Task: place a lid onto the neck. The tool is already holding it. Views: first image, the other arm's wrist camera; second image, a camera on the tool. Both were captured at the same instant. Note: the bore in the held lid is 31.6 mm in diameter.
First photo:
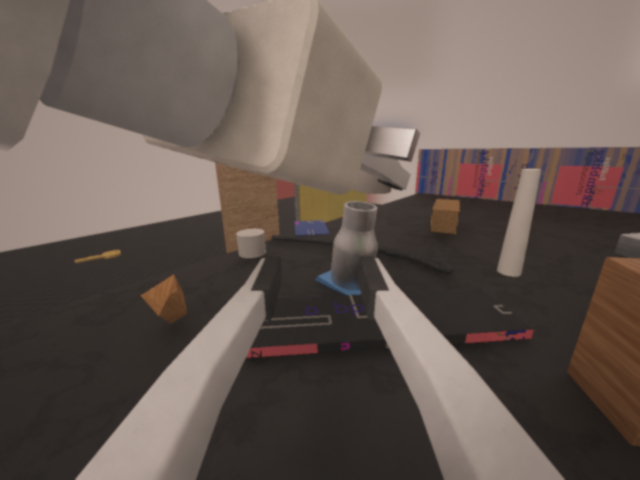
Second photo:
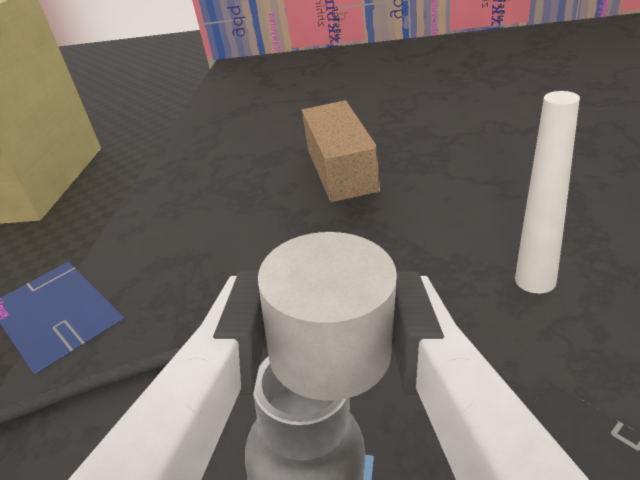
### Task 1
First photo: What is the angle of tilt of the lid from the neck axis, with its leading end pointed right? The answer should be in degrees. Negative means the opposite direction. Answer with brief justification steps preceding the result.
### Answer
Leading end at [370, 189]
10 mm back along its center line: [372, 177]
If it were straight, that would be at [372, 177]
The difference has a component of 0.2 px left
At about 1.2 px/mm, that's 0.2 / 1.2 = 0.2 mm
Its rear end leans asin(0.2 / 10) = 1° that way, so its leading end points right
So: 1
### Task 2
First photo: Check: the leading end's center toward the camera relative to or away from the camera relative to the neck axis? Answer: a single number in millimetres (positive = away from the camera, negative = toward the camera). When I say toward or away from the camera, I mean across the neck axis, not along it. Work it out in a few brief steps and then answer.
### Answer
The first photo: leading end at [370, 189], neck at [360, 205]
The second photo: leading end at [329, 349], neck at [301, 380]
Let g be the gap along the axis, d the offset away from the first photo's camera, and s the offset to the right in the first photo
s ≈ 6.5 mm
In the first photo it looks 14.6 mm out along the axis: 0.96 g + 0.28 d = 14.6
In the second photo it looks 7.8 mm out along the axis: 0.61 g + 0.73 d + 0.31 s = 7.8
Solving: g = 17.1 mm, d = -6.3 mm
So: -6.3
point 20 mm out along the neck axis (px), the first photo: [363, 183]
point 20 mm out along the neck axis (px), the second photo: [299, 336]
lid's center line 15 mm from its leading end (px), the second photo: [328, 311]
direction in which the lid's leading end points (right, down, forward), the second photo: [0.02, 0.80, 0.60]
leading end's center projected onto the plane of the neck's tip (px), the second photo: [329, 386]
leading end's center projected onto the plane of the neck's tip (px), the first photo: [367, 208]
